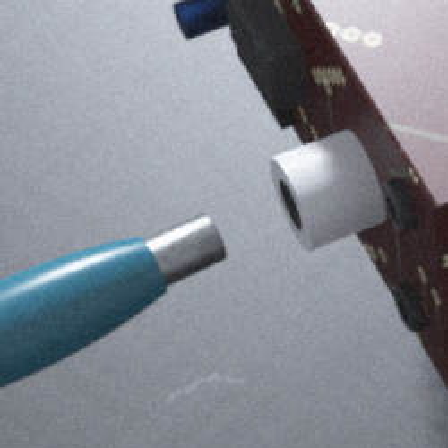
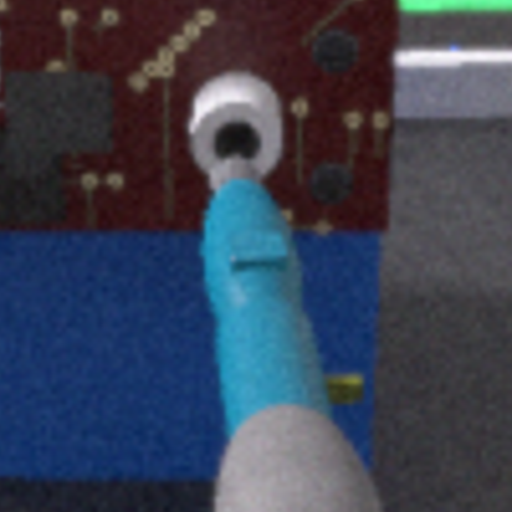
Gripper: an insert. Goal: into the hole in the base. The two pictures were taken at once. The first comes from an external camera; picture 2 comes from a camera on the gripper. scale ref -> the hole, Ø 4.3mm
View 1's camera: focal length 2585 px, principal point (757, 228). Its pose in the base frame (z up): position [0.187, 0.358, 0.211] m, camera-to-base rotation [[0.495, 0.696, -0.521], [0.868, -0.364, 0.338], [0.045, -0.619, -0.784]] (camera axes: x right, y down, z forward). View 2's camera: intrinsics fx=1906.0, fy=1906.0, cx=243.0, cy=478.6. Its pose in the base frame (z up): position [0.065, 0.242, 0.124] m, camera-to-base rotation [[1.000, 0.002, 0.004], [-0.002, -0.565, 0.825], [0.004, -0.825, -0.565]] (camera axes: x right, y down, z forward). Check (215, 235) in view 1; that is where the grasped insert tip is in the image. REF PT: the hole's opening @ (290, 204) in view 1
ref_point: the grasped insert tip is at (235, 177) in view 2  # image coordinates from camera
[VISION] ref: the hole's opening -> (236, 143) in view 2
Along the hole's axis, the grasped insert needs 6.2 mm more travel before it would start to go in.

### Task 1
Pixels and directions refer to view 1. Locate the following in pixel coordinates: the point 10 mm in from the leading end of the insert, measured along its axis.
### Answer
(93, 292)
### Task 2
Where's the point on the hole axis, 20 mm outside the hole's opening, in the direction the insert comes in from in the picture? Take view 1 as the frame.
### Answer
(40, 302)
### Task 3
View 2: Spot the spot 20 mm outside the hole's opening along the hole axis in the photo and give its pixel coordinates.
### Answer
(236, 251)
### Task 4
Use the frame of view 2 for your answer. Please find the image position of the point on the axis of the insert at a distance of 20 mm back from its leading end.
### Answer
(256, 292)
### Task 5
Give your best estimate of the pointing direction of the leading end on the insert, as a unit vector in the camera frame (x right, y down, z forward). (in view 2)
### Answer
[-0.08, -0.56, 0.82]
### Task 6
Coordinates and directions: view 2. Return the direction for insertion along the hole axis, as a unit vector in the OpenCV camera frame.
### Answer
[0.00, -0.57, 0.82]
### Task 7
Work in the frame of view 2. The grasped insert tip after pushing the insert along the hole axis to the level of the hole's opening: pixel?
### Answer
(235, 146)
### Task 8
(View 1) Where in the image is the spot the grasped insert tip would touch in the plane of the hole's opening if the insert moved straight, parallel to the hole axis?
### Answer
(290, 206)
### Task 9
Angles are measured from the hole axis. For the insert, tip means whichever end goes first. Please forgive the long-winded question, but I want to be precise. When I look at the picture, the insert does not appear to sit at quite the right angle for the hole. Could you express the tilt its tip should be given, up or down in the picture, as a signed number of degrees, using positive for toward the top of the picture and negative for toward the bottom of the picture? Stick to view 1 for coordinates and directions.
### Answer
-4°
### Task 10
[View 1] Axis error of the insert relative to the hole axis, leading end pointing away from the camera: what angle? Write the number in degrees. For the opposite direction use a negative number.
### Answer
+3
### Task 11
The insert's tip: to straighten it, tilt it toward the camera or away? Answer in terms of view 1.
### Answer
Toward, by 3°.
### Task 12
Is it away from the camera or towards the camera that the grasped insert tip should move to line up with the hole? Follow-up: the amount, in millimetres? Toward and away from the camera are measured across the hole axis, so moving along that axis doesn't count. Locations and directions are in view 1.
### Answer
0.3 mm towards
